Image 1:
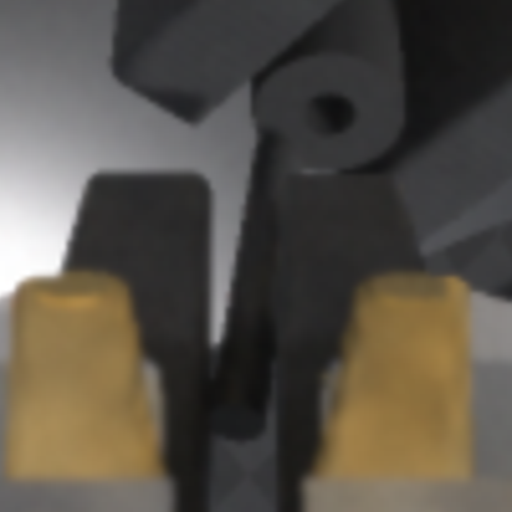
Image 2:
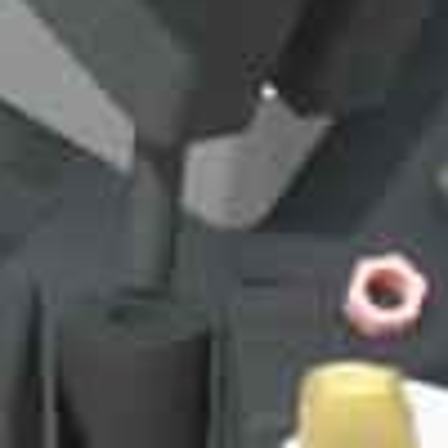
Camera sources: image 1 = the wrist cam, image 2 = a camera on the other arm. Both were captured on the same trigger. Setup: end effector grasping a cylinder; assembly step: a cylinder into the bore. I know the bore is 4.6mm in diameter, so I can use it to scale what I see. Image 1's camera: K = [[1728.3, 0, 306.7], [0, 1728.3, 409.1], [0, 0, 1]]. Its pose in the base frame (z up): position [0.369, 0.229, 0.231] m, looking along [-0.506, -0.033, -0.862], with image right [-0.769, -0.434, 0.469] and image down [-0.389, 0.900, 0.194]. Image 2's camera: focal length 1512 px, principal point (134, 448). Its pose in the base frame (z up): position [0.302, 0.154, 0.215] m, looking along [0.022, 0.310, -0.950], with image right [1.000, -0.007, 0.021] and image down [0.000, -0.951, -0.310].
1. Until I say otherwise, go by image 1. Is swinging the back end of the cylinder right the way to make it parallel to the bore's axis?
yes

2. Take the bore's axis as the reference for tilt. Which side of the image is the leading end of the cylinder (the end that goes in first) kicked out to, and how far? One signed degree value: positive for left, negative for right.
-7°

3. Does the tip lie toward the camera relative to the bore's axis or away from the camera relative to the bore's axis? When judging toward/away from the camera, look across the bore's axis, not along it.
away

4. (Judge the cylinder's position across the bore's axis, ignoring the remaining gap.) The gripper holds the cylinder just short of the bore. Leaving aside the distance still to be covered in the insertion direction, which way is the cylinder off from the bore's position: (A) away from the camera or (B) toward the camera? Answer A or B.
A
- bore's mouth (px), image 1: (328, 114)
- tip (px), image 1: (280, 152)
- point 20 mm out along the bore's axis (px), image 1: (336, 290)
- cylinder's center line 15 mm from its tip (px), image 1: (259, 281)
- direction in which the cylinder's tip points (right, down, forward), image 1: [0.10, -0.77, 0.63]
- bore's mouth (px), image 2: (133, 315)
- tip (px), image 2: (145, 281)
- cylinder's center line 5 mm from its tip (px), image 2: (152, 222)
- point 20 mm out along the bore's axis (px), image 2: (136, 63)
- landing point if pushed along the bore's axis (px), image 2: (145, 292)
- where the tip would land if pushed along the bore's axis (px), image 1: (279, 144)
